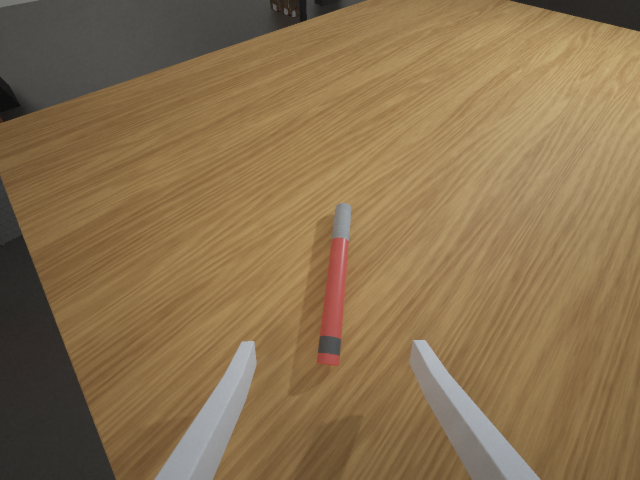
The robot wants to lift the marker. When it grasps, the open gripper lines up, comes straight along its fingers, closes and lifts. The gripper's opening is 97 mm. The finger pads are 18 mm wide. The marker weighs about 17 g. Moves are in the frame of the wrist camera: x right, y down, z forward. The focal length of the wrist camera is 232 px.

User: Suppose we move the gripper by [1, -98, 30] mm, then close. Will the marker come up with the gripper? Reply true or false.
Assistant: false

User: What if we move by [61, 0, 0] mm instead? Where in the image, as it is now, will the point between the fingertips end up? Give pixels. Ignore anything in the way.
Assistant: [431, 352]

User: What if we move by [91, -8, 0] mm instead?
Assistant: [479, 340]

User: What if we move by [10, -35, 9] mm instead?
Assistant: [348, 292]
